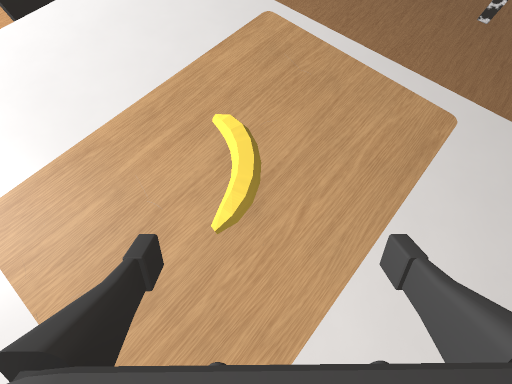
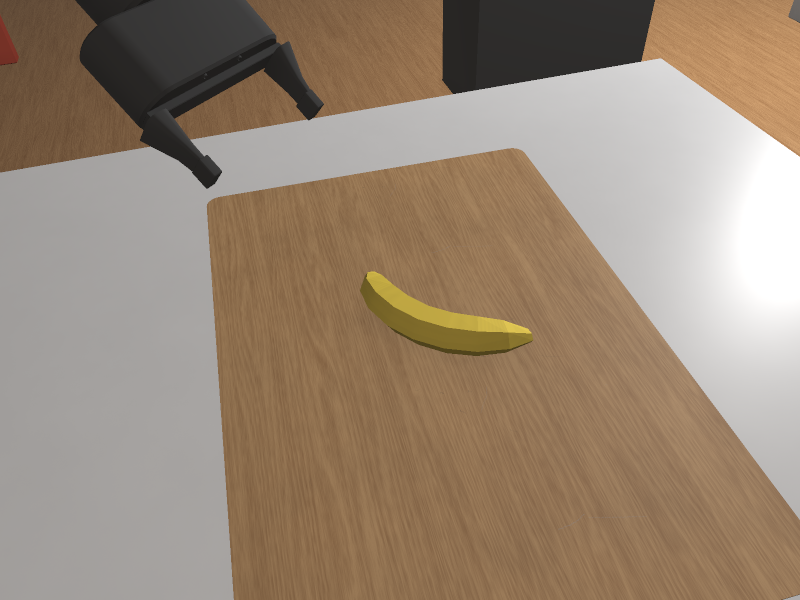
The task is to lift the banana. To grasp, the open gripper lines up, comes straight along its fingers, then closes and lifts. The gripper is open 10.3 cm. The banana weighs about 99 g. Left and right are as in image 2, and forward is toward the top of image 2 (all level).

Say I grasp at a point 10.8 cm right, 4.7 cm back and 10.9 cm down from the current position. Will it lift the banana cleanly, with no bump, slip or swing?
No
